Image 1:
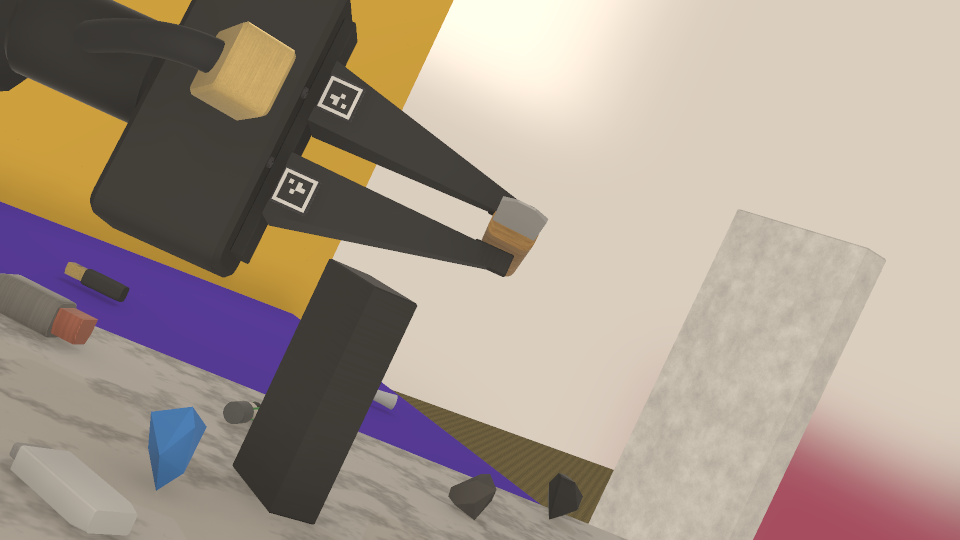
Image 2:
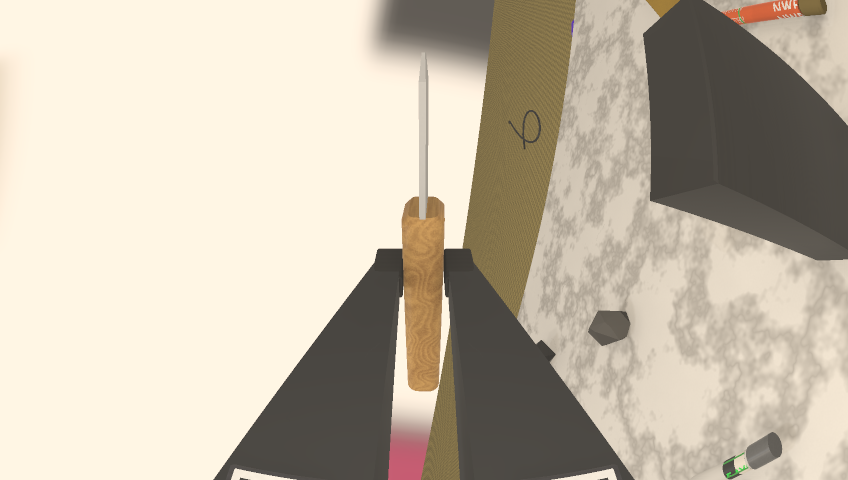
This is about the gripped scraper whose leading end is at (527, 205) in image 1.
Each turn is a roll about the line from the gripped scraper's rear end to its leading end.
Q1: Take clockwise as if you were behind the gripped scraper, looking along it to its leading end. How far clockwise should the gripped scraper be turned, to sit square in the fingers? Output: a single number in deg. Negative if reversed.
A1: +3
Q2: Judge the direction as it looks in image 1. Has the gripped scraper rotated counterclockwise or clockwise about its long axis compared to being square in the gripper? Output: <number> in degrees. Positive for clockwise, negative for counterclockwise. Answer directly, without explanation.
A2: +3
